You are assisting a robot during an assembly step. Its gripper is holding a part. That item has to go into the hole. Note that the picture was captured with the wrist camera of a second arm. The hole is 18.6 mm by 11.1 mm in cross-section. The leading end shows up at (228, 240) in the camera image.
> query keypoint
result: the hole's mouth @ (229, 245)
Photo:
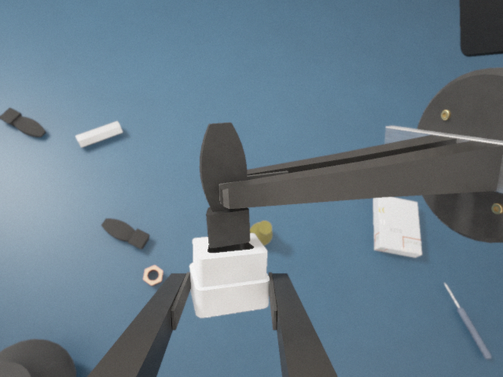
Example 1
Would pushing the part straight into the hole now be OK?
Not yet. Swing the part's back end 4° right, pivoting on its leading end. Then guide it straight in.
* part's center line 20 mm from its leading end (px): (224, 192)
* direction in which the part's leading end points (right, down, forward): [0.04, 0.95, 0.30]
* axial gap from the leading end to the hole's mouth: 2 mm
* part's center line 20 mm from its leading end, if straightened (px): (228, 192)
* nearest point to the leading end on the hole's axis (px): (229, 240)
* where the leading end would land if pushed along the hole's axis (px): (227, 245)
